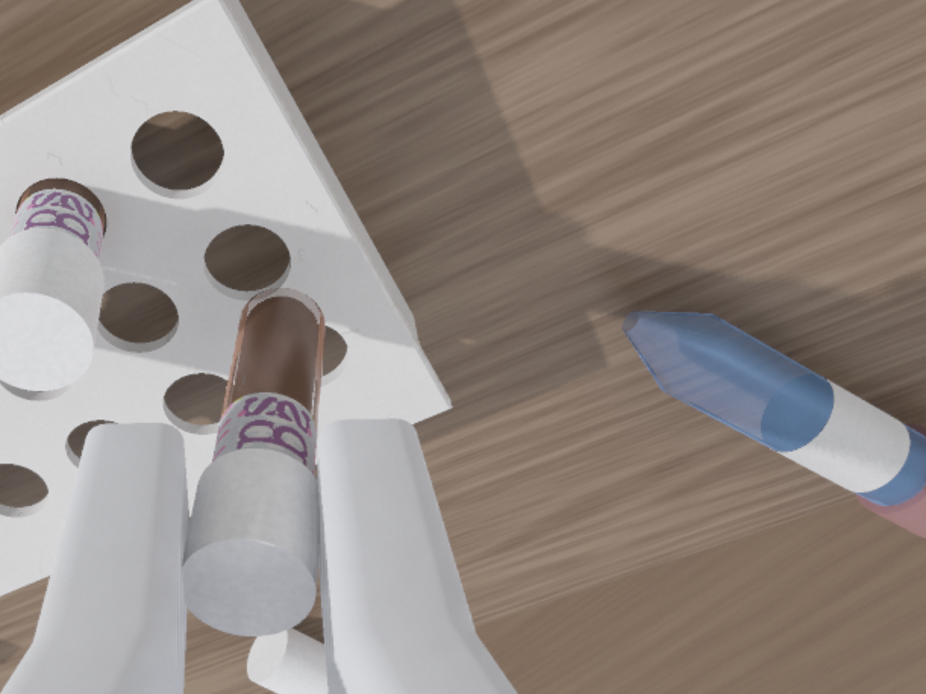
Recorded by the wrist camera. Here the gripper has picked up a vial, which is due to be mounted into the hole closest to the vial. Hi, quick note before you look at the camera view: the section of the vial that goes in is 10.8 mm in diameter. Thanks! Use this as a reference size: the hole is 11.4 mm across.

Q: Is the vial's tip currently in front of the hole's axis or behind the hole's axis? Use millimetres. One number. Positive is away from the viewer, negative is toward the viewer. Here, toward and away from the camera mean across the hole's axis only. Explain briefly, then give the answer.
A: Tip at [282, 321], hole at [247, 263]
Gap along the axis ≈ 8.6 mm
Pushed straight in, it lands at [280, 284]
Its miss has a component of 21.8 px away from the viewer
Scale that way ≈ 6.59 px/mm
Offset = 21.8 / 6.59 = 3.3 mm
So: 3.3
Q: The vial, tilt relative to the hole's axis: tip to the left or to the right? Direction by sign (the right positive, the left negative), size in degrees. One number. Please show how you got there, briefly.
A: Tip at [282, 321]
30 mm back along its center line: [262, 471]
If it were straight, that would be at [291, 482]
The difference has a component of 29.0 px to the left
At about 9.43 px/mm, that's 29.0 / 9.43 = 3.1 mm
Its back end leans asin(3.1 / 30) = 6° that way, so its tip points to the right
So: 6
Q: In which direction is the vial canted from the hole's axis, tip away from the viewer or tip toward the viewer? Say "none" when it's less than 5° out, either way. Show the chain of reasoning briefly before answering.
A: Tip at [282, 321]
30 mm back along its center line: [262, 471]
If it were straight, that would be at [291, 482]
The difference has a component of 10.8 px toward the viewer
At about 6.95 px/mm, that's 10.8 / 6.95 = 1.6 mm
Its back end leans asin(1.6 / 30) = 3° that way, so its tip points away from the viewer
So: none
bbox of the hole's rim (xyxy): [203, 224, 290, 300]
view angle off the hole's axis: 32°
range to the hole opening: 14.7 cm
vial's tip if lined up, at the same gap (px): [247, 300]
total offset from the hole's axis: 5.4 mm
